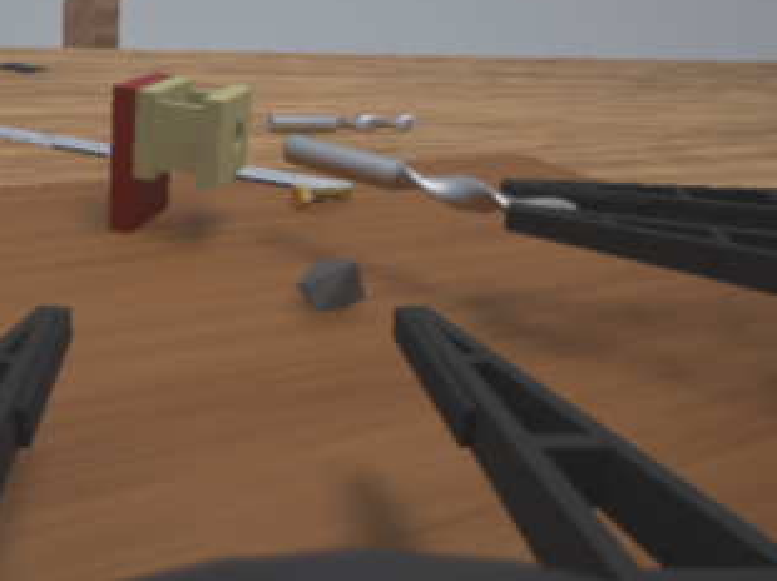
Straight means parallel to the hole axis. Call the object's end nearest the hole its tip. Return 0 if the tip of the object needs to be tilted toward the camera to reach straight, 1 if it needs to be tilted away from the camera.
0
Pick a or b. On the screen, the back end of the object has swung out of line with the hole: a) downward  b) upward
a
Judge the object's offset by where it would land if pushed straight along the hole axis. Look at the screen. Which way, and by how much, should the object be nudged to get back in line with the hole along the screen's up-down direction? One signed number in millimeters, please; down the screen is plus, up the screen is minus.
-1.6 mm
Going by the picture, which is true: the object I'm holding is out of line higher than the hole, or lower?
lower
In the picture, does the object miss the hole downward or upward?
It misses downward in the picture.
